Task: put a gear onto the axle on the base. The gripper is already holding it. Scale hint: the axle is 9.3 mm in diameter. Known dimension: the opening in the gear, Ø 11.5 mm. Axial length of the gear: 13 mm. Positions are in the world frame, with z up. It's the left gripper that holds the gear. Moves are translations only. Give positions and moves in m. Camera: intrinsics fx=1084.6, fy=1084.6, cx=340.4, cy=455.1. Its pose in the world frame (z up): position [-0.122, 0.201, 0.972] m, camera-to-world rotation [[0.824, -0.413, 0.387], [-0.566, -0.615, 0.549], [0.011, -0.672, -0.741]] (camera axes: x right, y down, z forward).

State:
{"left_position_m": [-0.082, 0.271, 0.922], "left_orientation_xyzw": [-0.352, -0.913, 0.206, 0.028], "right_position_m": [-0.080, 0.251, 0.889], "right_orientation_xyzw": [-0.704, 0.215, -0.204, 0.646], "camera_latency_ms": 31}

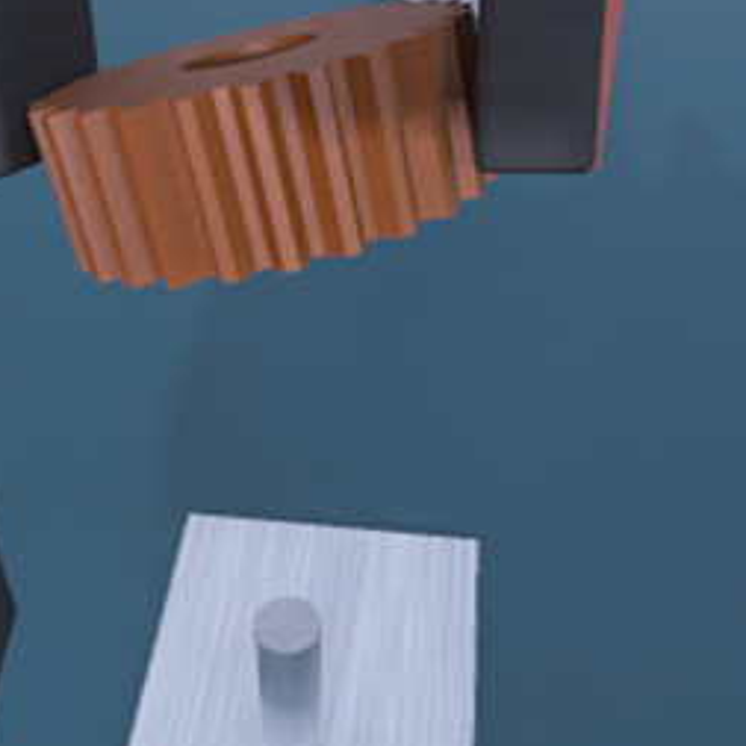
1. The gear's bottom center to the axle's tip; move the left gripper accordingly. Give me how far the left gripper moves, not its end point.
[0.001, 0.004, -0.071]
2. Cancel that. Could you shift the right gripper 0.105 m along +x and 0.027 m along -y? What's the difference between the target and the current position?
[0.105, -0.027, 0.000]
